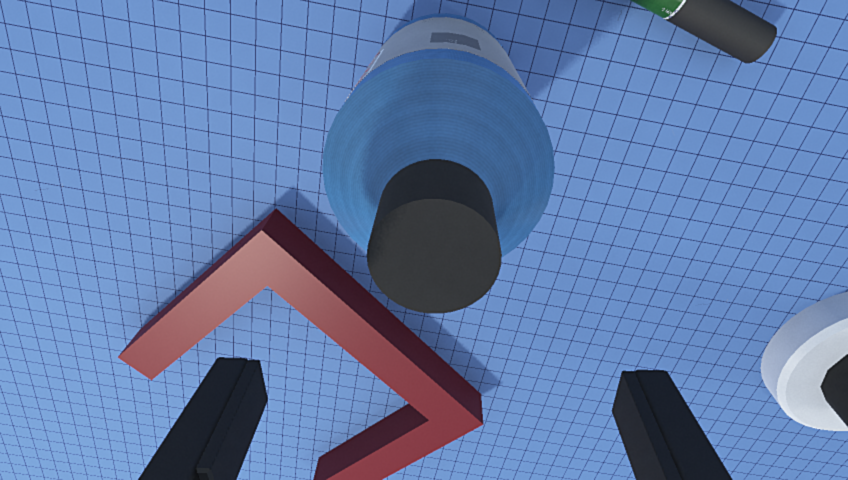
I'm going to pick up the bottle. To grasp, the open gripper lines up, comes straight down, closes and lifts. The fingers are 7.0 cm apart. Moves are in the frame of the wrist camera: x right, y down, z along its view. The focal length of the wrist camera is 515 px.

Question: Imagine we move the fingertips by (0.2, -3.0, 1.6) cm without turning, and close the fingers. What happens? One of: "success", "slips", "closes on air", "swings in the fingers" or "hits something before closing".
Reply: success

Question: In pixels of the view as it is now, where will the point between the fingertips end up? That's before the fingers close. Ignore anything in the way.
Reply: (446, 235)
